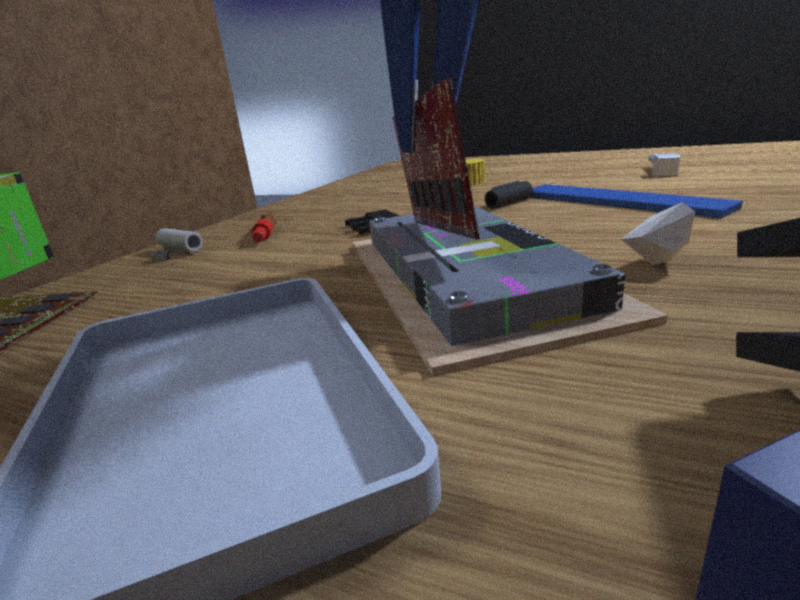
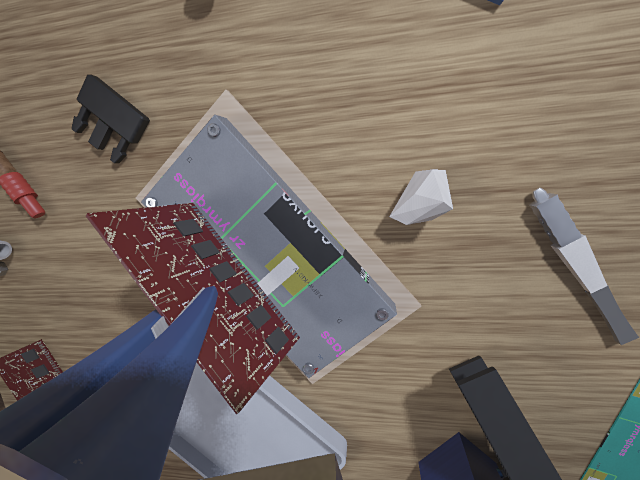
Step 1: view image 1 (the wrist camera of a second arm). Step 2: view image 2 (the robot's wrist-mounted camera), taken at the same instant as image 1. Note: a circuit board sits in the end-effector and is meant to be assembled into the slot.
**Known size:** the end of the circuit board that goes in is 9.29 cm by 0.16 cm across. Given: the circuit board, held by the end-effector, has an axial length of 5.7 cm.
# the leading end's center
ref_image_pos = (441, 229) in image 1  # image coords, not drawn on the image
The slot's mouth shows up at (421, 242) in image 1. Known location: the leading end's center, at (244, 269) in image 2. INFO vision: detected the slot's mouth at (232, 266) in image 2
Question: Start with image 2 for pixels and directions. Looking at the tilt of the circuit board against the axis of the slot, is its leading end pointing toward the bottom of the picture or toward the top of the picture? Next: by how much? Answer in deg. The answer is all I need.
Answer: Down, 2°
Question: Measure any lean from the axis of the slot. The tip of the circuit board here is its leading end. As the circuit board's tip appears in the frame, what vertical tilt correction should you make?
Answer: Tip tilted up
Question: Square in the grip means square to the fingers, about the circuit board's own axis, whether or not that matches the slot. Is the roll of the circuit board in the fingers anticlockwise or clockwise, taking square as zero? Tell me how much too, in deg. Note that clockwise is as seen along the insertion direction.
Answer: Anticlockwise, 27°
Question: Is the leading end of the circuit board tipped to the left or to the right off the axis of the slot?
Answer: Right
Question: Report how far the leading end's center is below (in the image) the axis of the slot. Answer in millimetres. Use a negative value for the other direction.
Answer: -1
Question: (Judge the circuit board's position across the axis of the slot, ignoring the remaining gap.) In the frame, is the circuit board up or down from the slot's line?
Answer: It's up from the line in the frame.
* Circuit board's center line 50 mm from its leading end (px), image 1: (418, 118)
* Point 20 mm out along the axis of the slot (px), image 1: (418, 201)
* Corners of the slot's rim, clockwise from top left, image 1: (396, 223), (401, 222), (458, 270), (451, 271)
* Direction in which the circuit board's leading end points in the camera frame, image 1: [0.22, 0.94, 0.27]
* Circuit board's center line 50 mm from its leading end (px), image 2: (174, 304)
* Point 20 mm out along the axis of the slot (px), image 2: (215, 279)
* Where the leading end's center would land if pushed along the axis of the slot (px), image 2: (249, 265)
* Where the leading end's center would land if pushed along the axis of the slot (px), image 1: (442, 242)
